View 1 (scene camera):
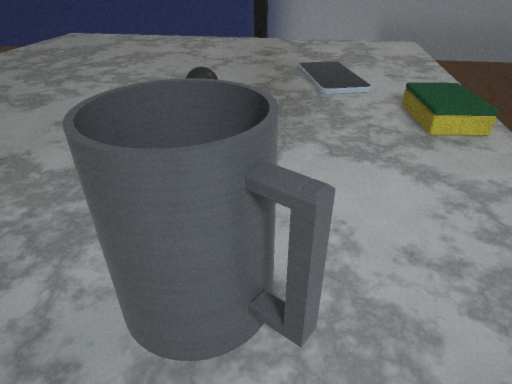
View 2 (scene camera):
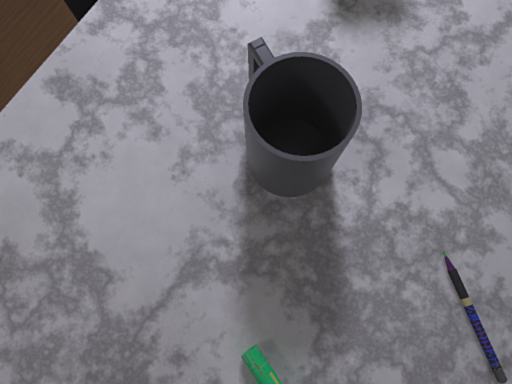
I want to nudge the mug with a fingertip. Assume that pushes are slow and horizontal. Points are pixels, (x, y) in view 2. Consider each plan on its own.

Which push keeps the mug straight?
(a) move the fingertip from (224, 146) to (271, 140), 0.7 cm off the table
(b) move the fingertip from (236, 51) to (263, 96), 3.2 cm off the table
(b)

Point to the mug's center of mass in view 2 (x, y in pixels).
(290, 131)
